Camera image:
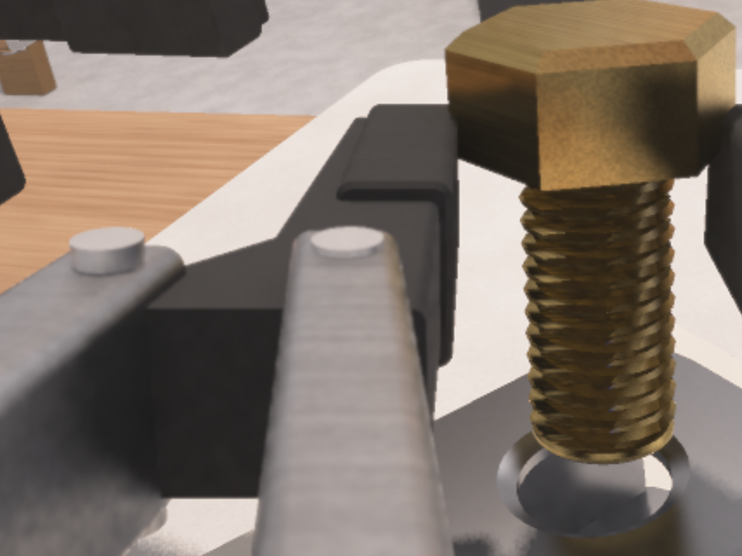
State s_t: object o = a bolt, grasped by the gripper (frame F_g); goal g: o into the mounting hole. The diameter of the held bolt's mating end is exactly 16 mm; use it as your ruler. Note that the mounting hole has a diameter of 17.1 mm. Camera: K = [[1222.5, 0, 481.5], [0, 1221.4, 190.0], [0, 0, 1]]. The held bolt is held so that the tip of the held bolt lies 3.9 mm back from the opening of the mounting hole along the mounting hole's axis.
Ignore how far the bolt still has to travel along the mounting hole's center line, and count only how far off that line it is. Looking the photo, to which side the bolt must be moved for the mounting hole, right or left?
Left
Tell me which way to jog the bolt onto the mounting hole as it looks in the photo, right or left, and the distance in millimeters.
Left, 2 millimeters
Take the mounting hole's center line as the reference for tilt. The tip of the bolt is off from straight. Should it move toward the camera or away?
away
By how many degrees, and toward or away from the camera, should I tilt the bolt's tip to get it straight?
6 degrees, away from the camera.
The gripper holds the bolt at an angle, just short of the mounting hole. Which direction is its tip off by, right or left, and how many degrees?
Left, 5 degrees
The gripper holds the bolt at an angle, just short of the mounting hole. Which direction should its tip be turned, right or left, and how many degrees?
Right, 5 degrees
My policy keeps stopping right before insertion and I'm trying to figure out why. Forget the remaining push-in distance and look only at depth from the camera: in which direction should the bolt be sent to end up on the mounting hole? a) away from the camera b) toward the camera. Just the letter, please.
b
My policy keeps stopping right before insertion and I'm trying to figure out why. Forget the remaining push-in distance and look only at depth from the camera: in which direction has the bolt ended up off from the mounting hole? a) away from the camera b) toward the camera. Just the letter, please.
a
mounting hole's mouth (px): [592, 470]
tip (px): [602, 428]
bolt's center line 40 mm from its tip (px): [592, 71]
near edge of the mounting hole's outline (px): [598, 523]
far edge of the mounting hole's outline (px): [587, 423]
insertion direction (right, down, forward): [0.14, 0.89, 0.43]
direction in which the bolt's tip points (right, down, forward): [0.06, 0.94, 0.33]
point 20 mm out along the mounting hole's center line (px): [572, 314]
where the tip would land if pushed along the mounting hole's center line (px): [606, 457]
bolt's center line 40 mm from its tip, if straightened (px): [562, 87]
